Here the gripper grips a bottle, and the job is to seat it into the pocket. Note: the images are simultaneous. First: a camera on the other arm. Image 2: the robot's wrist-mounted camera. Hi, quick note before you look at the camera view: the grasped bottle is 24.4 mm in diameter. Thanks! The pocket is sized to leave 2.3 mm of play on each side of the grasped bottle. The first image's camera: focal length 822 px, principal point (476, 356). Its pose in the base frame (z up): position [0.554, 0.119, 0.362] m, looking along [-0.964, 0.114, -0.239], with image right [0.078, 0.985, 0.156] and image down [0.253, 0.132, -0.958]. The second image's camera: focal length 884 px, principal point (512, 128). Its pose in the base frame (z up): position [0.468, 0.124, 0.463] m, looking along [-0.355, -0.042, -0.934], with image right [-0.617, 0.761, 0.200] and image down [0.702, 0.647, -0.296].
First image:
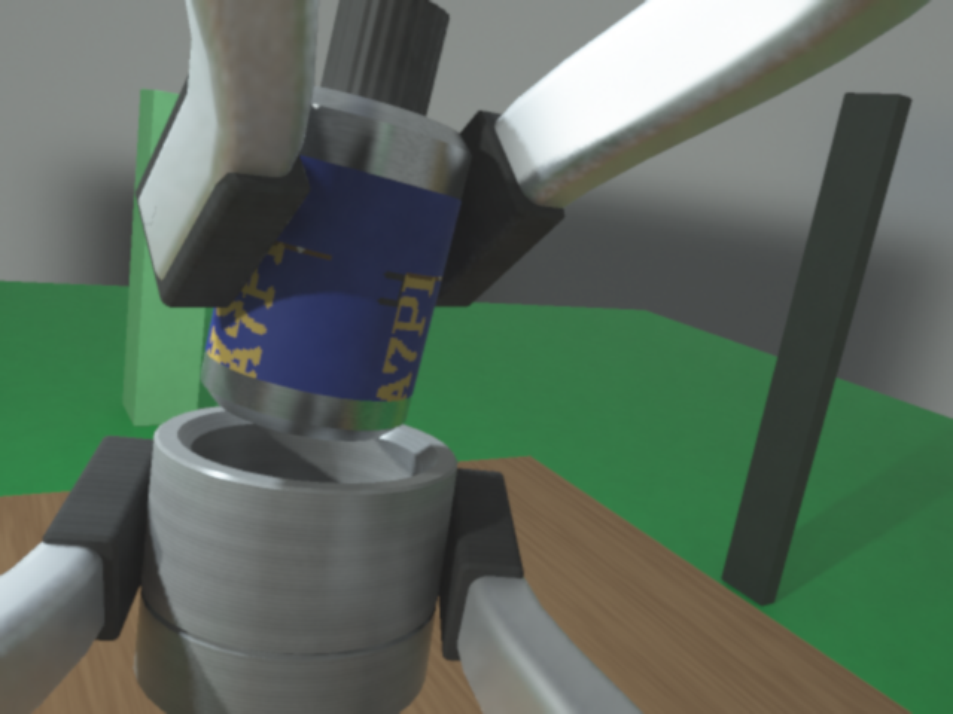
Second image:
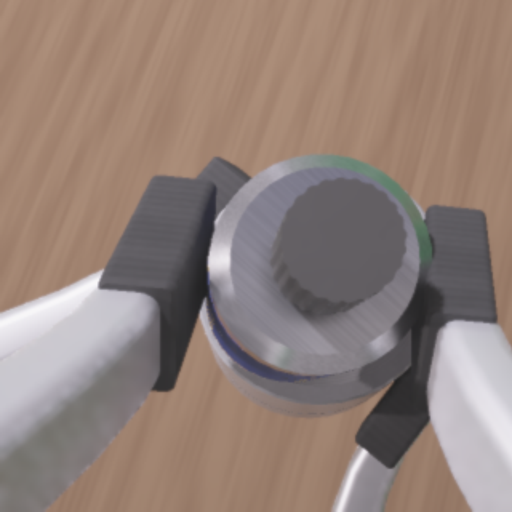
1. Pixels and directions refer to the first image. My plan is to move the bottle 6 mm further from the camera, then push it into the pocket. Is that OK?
No. Tilt the bottle's back end 6 degrees to the left, pivoting on its leading end. Then make that move, and push it straight in.
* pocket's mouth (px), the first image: (312, 440)
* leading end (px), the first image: (302, 411)
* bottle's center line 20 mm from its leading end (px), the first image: (340, 247)
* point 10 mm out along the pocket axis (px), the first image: (321, 364)
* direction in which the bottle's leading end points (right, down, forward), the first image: [-0.25, 0.96, 0.15]
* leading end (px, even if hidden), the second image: (293, 295)
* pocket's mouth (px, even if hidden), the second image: (325, 276)
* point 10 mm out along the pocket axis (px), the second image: (330, 261)
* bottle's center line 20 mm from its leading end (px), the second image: (310, 277)
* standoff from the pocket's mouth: 5 mm
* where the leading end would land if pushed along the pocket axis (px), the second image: (292, 301)
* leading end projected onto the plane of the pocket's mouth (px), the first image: (297, 453)
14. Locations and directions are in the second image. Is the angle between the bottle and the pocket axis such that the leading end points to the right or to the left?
left
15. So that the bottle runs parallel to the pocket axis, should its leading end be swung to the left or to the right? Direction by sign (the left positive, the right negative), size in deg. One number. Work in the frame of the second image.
-4
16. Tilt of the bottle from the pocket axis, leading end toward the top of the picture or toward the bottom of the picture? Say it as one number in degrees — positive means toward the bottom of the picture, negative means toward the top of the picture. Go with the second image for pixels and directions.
-4
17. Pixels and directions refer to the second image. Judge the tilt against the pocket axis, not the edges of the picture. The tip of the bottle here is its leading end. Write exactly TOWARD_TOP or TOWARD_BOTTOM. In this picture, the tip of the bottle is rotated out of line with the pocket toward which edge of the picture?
TOWARD_TOP
